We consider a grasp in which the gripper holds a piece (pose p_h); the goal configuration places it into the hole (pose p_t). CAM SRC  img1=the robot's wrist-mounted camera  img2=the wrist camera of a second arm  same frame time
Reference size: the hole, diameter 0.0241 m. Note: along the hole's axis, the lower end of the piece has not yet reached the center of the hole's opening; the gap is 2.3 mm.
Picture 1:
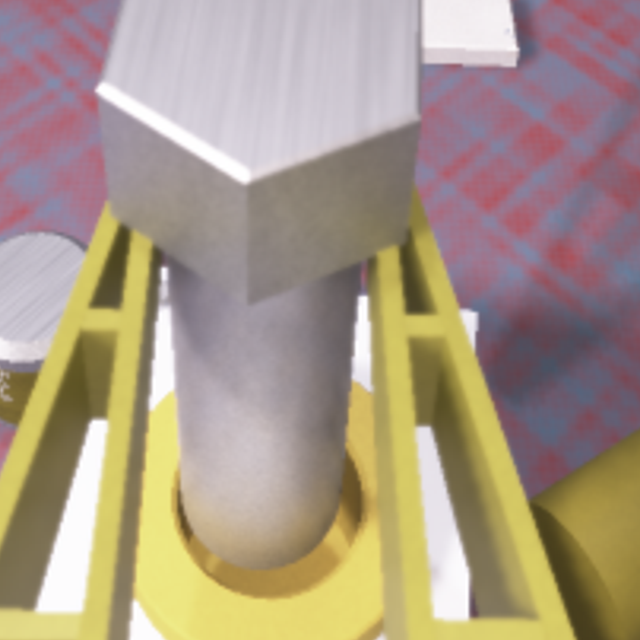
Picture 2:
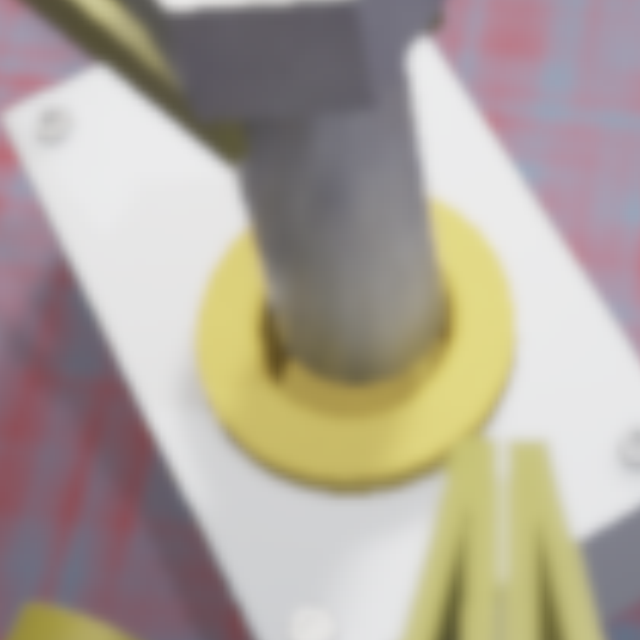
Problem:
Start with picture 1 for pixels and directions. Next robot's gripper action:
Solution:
It's lined up and straight, so slide it straight in.

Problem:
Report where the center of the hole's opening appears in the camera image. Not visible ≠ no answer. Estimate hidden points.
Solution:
[270, 492]

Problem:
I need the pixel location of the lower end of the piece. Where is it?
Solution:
[261, 484]

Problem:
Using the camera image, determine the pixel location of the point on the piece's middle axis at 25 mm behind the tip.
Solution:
[262, 379]

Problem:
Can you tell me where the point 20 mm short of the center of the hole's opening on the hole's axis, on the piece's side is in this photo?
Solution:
[272, 408]

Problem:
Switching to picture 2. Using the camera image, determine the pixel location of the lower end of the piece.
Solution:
[361, 307]

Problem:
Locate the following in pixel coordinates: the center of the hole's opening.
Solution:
[355, 321]

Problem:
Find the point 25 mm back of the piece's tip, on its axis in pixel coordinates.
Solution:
[337, 203]

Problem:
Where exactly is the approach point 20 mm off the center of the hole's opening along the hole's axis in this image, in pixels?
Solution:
[338, 243]

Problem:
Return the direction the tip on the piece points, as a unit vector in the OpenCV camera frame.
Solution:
[0.04, 0.59, 0.81]

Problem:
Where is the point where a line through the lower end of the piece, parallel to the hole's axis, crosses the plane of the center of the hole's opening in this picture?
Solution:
[362, 315]

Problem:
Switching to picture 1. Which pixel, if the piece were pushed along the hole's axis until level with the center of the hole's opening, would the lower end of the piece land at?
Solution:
[261, 493]
